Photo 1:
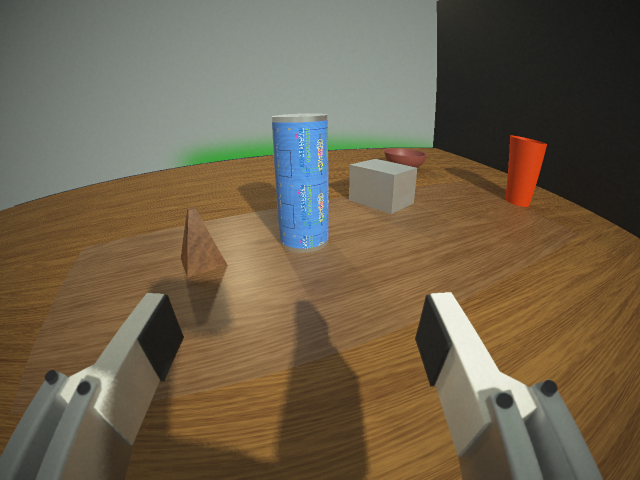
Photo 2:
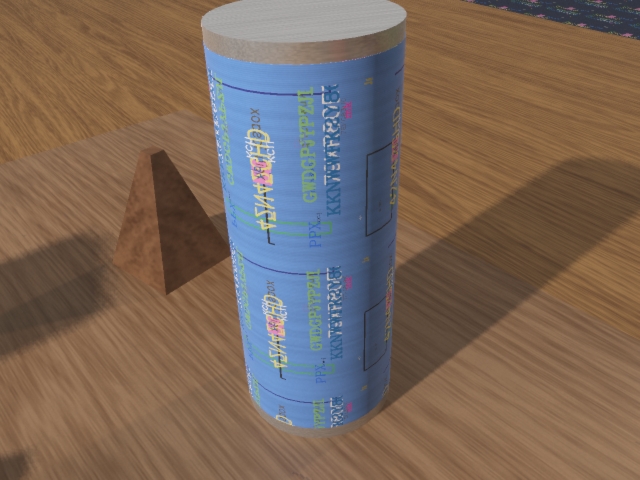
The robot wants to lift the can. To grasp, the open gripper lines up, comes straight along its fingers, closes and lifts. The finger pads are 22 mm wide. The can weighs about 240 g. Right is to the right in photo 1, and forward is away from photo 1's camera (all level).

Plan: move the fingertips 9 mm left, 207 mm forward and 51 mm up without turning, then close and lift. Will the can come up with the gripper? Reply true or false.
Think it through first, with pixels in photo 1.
Open fingertips: (252, 122) and (348, 119)
Their height above the table: 130 mm
Way in: clear.
The fingers overlap it by 22 mm from their tips.
Width at the pads: 51 mm
Once gripped, the pads press on it about 15° from head-on.
Weight: about 240 g
Center of mass: (301, 181)
The pads can hold that.
Answer: true
